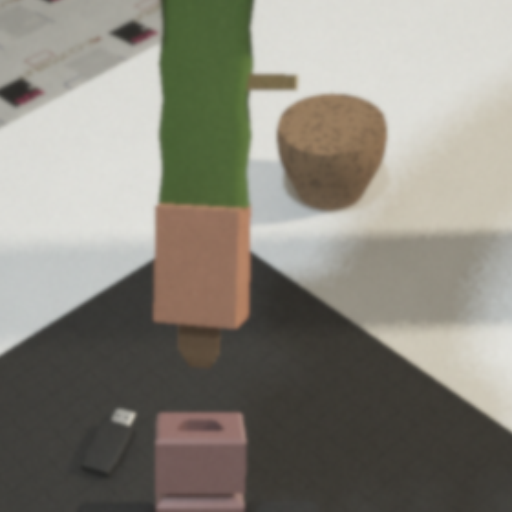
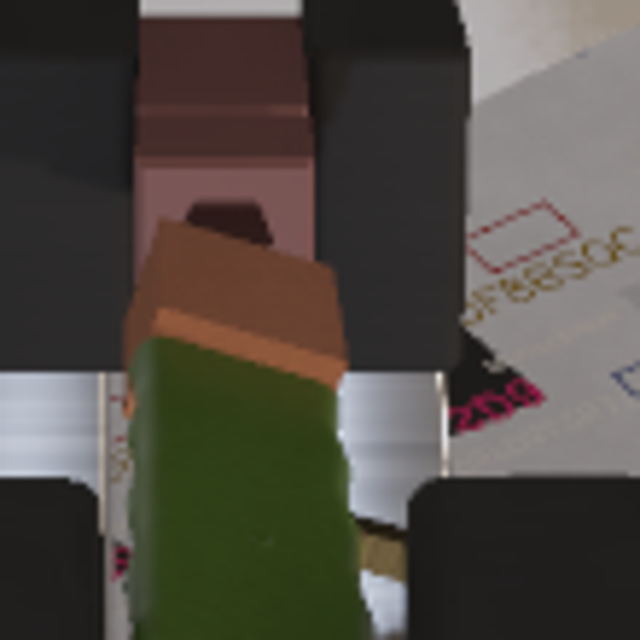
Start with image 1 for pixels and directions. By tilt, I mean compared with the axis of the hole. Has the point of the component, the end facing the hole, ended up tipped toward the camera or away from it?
Toward the camera

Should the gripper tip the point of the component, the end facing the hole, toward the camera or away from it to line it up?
Away from it

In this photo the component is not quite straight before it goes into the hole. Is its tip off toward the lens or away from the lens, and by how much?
Toward the lens, 4.3°

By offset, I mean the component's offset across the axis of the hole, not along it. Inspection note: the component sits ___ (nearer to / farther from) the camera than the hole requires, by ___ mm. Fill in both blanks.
Farther from, 1.1 mm

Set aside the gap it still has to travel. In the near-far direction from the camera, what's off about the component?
It's too far from the camera.
